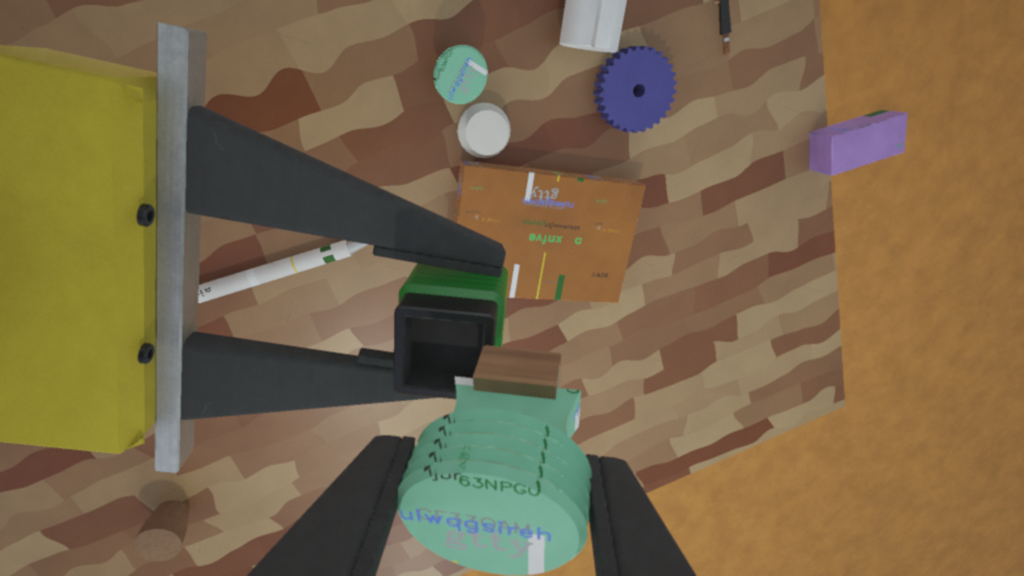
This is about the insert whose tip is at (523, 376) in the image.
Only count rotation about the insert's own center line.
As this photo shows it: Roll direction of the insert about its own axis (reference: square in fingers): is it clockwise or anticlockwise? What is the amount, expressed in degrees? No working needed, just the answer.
6 deg anticlockwise
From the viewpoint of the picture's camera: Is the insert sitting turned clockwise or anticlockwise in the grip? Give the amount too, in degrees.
6 deg anticlockwise
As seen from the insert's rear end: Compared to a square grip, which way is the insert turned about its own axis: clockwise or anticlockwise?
anticlockwise
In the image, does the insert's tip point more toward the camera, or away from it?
away
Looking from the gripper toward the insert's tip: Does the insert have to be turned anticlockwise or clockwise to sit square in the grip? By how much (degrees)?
6 deg clockwise
